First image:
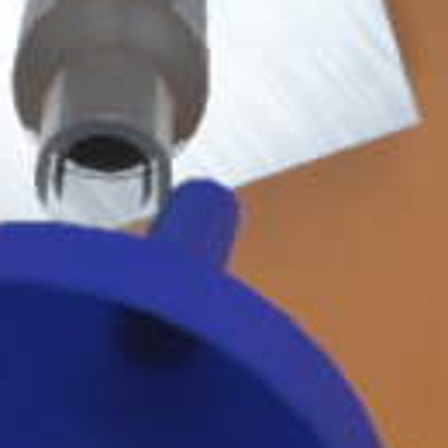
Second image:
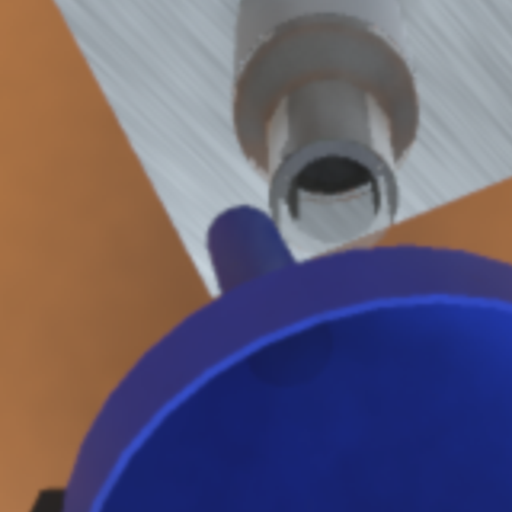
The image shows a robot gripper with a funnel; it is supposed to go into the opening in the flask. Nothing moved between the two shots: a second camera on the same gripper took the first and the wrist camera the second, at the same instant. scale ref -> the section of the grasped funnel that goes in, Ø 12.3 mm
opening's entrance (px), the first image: (103, 181)
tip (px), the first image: (202, 212)
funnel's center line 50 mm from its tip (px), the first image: (114, 416)
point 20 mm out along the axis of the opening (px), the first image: (98, 250)
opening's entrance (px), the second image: (333, 200)
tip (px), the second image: (241, 238)
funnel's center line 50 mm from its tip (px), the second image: (325, 430)
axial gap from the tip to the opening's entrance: 10 mm
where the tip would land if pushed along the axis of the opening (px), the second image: (242, 207)
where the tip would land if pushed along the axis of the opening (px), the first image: (200, 178)

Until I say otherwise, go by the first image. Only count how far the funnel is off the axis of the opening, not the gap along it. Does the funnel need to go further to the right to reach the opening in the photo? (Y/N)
N

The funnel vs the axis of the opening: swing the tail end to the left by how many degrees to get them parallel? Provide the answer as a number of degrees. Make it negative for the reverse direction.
-11.4

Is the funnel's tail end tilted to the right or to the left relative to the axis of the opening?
left

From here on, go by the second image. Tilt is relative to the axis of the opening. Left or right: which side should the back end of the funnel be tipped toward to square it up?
Left
